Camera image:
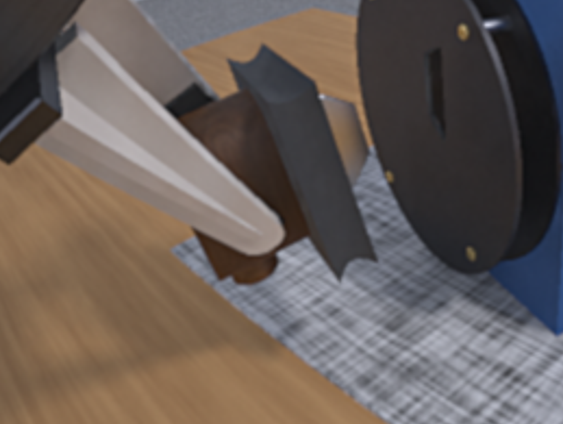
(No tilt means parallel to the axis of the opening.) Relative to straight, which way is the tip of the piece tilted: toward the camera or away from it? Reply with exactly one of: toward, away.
toward

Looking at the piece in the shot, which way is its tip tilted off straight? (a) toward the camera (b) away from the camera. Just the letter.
a

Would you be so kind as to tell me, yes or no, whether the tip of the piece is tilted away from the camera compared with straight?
No

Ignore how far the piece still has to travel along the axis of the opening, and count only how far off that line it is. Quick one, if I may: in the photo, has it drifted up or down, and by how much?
Down, 5.1 mm

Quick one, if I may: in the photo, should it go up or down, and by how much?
Up, 5.1 mm

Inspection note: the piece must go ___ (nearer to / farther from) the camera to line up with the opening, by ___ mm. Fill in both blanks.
Farther from, 7.8 mm

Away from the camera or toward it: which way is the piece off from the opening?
toward

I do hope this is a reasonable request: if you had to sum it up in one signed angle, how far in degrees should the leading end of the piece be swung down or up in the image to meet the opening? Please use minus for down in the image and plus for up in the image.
-9°

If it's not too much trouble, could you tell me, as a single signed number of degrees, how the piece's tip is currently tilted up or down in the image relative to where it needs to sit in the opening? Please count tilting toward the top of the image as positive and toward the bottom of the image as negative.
+9°
